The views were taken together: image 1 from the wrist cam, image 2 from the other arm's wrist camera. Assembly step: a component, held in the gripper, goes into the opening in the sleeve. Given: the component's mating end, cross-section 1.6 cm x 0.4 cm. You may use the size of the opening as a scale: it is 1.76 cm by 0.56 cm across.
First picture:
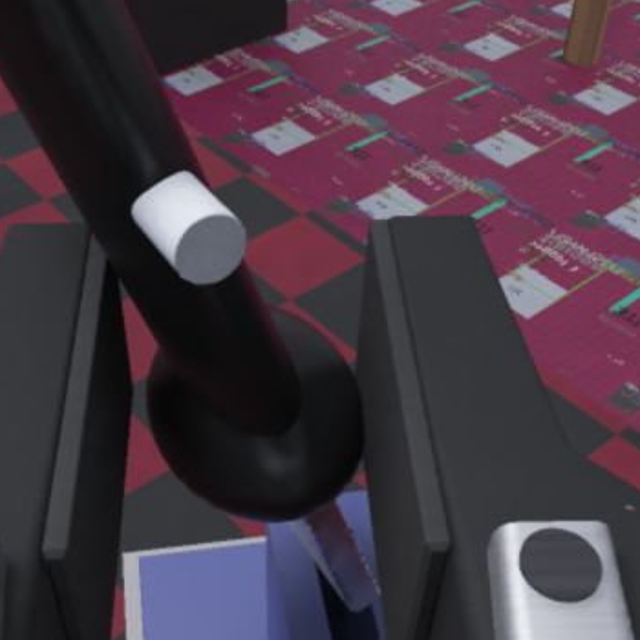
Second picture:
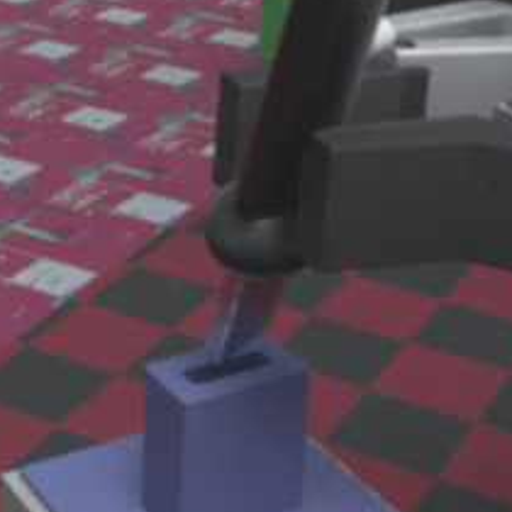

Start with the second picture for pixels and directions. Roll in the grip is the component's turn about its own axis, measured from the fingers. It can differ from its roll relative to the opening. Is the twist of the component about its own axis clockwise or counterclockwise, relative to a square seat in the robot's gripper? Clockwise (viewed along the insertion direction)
counterclockwise
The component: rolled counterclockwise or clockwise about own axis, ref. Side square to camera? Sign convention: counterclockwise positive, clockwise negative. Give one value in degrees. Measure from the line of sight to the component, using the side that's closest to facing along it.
-27
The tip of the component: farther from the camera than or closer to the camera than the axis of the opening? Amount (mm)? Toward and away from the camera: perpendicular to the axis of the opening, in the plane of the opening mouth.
1 mm closer
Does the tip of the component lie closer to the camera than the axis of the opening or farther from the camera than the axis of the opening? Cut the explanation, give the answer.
closer
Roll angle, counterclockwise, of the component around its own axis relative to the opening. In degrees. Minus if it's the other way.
20
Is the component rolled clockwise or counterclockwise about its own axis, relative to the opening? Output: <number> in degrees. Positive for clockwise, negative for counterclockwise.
-20
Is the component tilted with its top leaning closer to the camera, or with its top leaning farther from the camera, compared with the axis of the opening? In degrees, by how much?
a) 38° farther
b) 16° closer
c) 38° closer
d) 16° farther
b
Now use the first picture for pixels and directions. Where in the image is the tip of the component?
(333, 558)
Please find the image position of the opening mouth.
(342, 583)
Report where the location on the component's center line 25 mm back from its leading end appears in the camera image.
(264, 428)
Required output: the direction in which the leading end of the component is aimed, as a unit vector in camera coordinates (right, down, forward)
[0.34, 0.69, 0.64]
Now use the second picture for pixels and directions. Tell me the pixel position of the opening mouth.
(227, 367)
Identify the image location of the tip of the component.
(236, 339)
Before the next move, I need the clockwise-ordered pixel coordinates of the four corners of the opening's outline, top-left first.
(178, 371), (259, 349), (276, 363), (194, 386)
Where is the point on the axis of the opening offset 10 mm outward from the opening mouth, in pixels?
(230, 318)
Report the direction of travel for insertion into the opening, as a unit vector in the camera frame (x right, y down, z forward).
[-0.02, 0.95, 0.32]
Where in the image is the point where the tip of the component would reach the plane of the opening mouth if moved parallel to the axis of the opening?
(235, 370)
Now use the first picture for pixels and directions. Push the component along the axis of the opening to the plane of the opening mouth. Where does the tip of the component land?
(331, 589)
